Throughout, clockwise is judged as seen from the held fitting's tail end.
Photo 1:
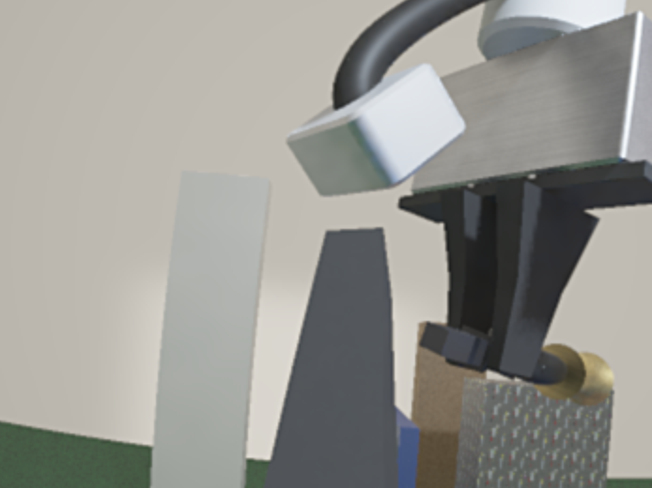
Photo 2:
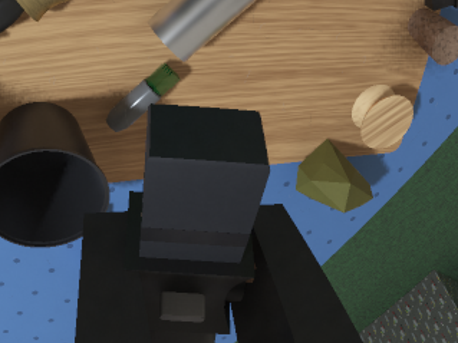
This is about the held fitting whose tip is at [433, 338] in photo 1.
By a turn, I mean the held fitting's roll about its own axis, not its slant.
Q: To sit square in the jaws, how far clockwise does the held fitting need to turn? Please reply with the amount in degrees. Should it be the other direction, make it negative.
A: 11
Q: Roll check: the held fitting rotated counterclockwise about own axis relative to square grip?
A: Yes
